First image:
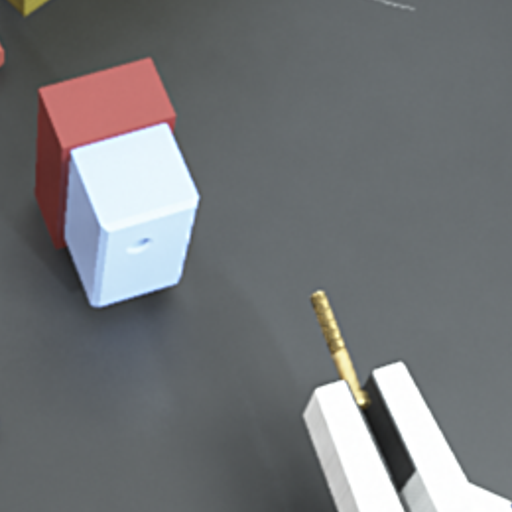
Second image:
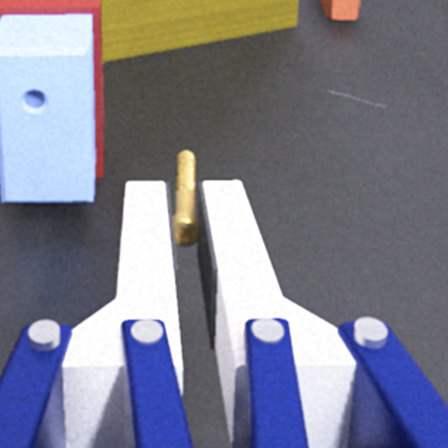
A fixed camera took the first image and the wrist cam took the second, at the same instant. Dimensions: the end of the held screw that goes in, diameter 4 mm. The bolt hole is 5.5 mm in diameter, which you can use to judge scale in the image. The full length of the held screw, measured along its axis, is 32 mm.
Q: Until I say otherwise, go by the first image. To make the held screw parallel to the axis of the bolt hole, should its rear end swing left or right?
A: right
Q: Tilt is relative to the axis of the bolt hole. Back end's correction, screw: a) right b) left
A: a
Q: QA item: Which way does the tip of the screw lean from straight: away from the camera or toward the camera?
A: The tip leans 6° away from the camera.
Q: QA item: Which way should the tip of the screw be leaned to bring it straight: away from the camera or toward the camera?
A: The tip should be leaned 6° toward the camera.
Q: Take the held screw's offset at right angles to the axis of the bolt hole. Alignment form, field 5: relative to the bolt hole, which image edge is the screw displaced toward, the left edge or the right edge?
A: Right edge
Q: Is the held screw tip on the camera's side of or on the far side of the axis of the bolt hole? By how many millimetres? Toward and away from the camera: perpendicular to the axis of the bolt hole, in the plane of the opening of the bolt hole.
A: 12.1 mm to the far side
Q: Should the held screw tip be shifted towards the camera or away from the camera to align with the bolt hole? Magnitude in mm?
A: 12.1 mm towards
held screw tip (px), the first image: x=317, y=295
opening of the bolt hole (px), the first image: x=139, y=245
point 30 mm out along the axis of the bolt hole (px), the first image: x=182, y=348
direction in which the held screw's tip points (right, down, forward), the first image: [-0.23, -0.84, 0.50]
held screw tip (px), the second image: x=186, y=158
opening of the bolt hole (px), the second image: x=34, y=101
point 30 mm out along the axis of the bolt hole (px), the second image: x=21, y=163
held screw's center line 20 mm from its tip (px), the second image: x=185, y=202
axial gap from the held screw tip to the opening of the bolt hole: 26.7 mm
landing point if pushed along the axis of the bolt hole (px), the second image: x=178, y=104
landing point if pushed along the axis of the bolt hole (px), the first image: x=276, y=207
